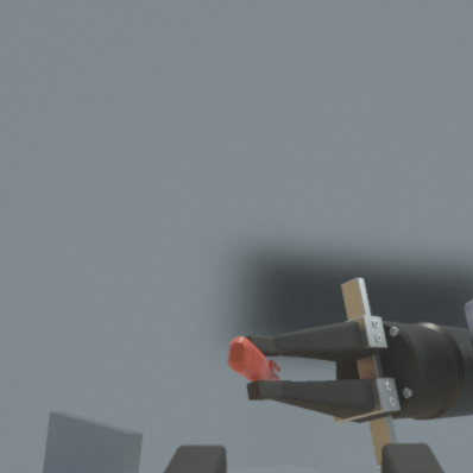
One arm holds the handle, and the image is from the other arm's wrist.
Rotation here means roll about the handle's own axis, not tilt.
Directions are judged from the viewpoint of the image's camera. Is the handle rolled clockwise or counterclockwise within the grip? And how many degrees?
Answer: Clockwise, 16°

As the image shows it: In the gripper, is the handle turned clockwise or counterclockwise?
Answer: Clockwise

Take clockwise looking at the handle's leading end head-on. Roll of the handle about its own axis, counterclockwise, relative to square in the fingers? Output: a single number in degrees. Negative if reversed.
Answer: -16
